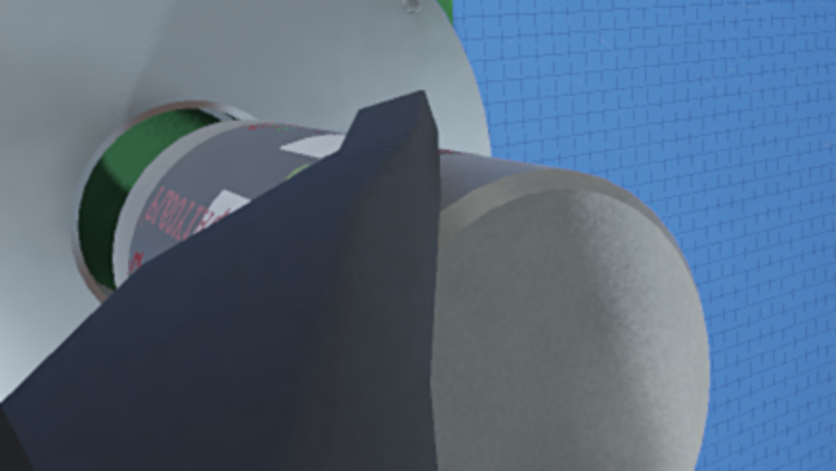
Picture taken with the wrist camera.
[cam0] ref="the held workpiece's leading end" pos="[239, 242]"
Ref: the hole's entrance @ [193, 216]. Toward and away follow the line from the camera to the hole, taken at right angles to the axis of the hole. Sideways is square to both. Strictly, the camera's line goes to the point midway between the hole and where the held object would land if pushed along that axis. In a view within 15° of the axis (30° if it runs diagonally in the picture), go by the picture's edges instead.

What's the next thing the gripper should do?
It's lined up and straight, so guide it straight in.

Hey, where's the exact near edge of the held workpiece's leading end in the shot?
[141, 187]

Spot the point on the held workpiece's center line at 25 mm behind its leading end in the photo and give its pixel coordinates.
[282, 265]

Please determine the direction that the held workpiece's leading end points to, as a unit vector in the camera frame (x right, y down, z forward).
[-0.50, -0.01, 0.87]

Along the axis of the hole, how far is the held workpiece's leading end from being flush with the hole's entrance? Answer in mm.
37 mm

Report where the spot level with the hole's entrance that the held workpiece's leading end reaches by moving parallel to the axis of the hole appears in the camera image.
[192, 216]
